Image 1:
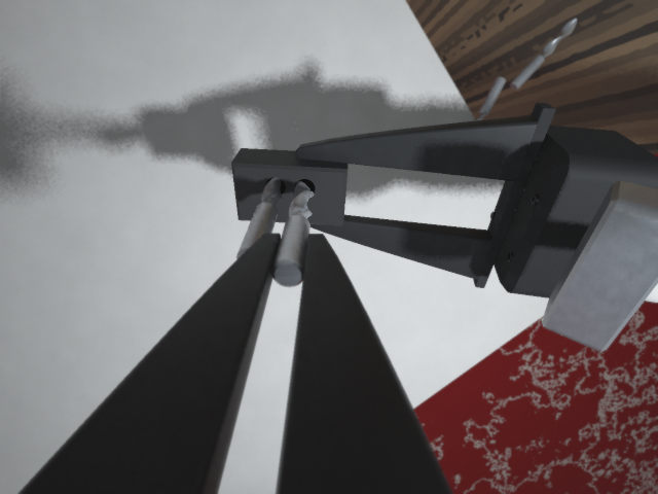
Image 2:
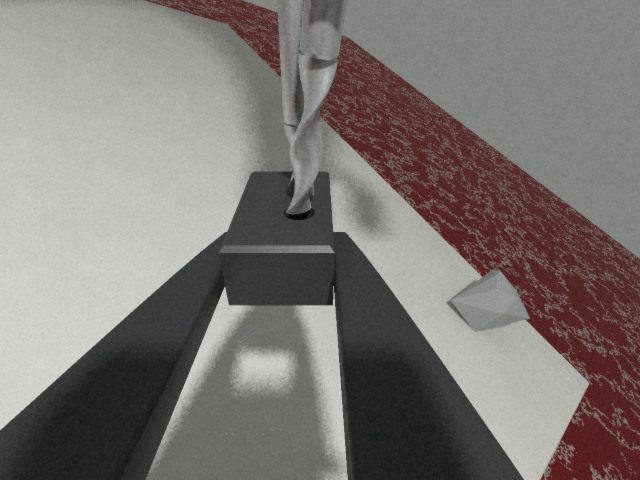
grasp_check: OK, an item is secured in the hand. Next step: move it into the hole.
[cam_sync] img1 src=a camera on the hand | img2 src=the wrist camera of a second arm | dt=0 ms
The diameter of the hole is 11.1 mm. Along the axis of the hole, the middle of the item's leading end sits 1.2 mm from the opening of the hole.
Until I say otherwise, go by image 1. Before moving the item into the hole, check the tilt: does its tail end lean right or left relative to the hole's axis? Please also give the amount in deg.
0°
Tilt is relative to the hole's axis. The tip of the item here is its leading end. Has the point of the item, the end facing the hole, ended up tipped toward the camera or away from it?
Away from it
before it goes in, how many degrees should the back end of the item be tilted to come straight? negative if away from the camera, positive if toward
-8°
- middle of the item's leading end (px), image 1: [304, 189]
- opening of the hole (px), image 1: [305, 188]
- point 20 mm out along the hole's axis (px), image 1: [301, 206]
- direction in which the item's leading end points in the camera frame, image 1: [0.01, -0.47, 0.88]
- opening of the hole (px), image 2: [299, 212]
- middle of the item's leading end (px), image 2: [298, 209]
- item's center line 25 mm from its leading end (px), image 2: [307, 140]
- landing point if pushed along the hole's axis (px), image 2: [299, 212]
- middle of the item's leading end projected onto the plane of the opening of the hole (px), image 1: [305, 188]
